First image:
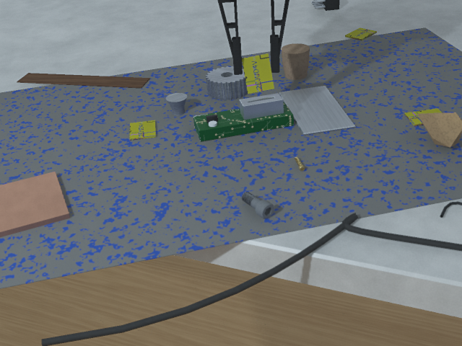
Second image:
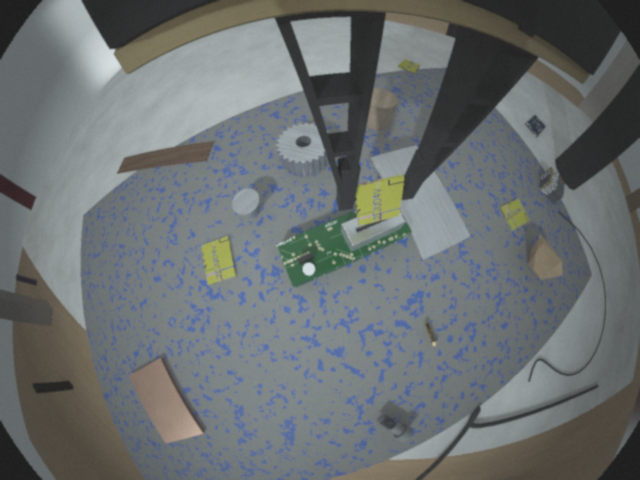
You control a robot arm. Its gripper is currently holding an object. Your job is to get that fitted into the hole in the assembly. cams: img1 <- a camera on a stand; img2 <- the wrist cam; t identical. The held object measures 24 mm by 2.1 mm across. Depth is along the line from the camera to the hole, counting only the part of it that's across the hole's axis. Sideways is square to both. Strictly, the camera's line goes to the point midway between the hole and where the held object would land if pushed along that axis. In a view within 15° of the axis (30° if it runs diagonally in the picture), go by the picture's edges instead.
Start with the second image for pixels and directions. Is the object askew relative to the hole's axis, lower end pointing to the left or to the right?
right

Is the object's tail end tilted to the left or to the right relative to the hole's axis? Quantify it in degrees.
left, 13°

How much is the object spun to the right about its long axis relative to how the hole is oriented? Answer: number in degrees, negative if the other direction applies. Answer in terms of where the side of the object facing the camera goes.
-13

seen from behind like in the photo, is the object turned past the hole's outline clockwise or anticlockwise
clockwise

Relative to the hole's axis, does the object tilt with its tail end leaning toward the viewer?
no

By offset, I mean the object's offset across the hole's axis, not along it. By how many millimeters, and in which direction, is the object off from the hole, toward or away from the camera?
1.2 mm toward the camera

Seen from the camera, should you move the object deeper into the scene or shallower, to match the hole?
Deeper
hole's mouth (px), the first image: (261, 99)
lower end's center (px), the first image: (261, 91)
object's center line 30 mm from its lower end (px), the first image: (255, 58)
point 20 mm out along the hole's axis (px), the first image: (259, 78)
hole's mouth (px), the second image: (374, 222)
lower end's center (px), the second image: (378, 219)
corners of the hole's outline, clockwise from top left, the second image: (355, 228), (390, 213), (392, 216), (357, 232)
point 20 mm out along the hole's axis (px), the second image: (381, 208)
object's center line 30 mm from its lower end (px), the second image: (379, 183)
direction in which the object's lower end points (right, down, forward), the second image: [0.21, 0.47, 0.86]
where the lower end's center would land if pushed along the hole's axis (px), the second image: (376, 225)
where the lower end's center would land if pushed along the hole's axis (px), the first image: (261, 100)

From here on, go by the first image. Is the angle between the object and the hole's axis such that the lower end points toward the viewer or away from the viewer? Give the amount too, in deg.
toward, 13°
